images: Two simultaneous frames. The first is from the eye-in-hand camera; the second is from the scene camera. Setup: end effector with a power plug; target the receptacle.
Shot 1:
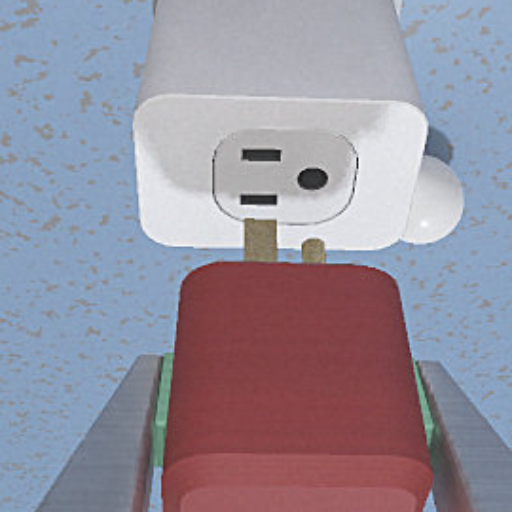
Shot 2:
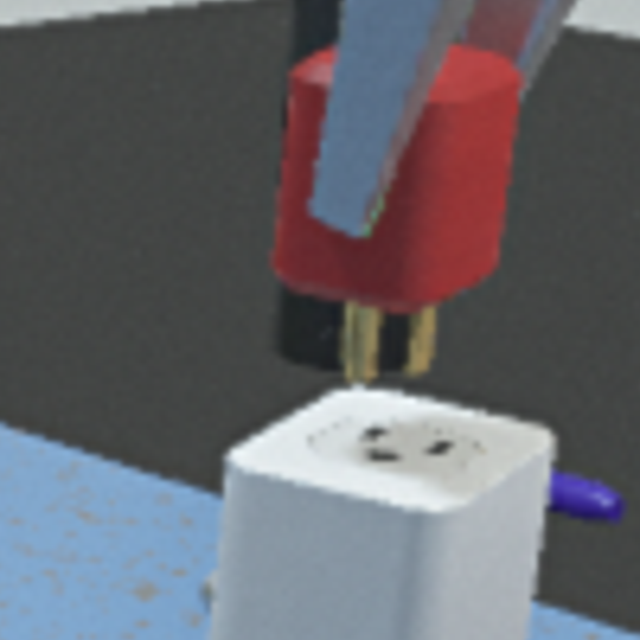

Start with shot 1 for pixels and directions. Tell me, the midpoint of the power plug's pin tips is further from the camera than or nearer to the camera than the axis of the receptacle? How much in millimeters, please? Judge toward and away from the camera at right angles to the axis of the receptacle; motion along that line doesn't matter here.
further, 5.8 mm

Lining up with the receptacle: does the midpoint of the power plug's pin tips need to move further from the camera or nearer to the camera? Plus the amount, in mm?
nearer, 5.8 mm

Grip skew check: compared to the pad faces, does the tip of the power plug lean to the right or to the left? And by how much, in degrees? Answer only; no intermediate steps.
0°
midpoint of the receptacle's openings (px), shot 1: (284, 178)
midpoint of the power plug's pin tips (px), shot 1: (283, 243)
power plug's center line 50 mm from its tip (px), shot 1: (293, 497)
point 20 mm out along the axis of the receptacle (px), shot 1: (287, 251)
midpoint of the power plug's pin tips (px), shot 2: (372, 371)
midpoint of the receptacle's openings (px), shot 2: (395, 447)
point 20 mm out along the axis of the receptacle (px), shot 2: (408, 336)
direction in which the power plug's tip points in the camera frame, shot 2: [-0.09, 0.92, 0.39]
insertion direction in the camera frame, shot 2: [-0.09, 0.92, 0.39]
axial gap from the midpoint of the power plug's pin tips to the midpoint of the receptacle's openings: 12.6 mm
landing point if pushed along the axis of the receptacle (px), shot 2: (364, 440)
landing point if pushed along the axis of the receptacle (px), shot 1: (282, 198)
